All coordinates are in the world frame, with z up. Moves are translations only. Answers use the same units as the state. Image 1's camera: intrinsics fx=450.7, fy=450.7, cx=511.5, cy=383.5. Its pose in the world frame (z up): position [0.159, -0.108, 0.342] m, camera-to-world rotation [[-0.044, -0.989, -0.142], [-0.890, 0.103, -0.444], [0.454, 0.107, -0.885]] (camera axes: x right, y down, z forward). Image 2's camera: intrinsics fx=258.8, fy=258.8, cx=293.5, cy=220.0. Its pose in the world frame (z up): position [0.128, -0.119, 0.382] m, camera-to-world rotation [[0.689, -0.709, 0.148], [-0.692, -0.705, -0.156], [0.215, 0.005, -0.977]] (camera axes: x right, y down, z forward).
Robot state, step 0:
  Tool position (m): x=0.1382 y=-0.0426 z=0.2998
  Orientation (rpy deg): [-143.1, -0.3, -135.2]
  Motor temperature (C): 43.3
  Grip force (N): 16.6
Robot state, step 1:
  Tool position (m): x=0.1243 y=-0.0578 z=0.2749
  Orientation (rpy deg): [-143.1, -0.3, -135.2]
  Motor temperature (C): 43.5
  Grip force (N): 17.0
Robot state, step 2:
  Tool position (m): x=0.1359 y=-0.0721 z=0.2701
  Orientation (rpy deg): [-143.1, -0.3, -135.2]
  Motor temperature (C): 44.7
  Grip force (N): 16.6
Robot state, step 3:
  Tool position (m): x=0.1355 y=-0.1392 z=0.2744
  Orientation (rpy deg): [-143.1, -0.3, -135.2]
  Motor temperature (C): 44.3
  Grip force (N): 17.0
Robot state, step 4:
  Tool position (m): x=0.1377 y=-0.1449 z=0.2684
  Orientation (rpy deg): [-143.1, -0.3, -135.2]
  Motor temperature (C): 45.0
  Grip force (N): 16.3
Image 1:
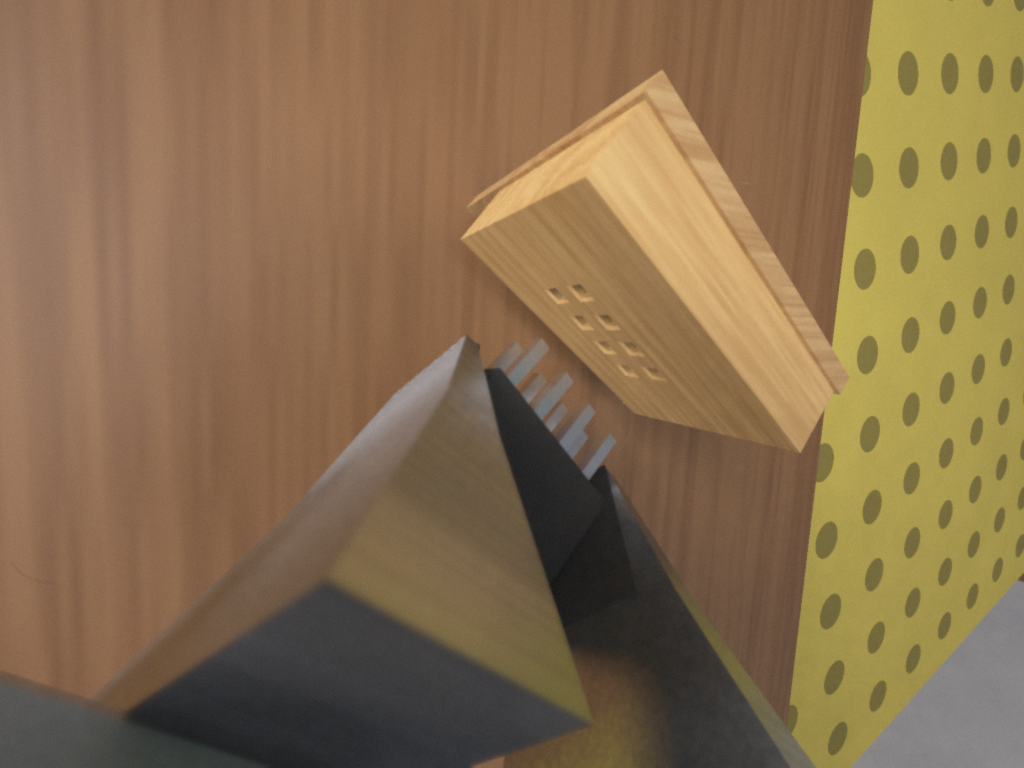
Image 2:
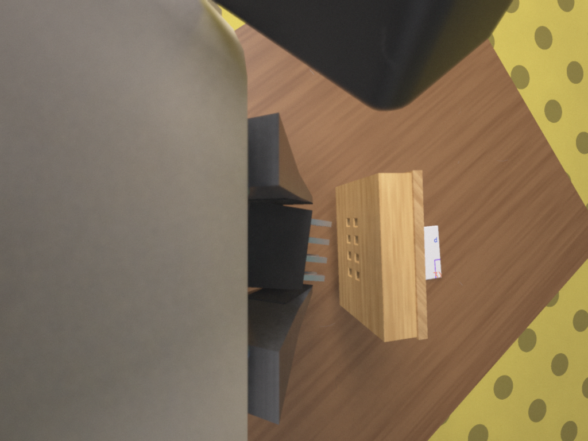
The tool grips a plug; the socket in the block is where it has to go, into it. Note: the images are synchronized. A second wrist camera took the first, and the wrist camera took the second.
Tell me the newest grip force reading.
16.3 N
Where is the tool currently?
x=0.1377 y=-0.1449 z=0.2684
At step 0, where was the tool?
x=0.1382 y=-0.0426 z=0.2998
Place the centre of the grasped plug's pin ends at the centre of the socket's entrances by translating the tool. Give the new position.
x=0.1481 y=-0.1545 z=0.2696
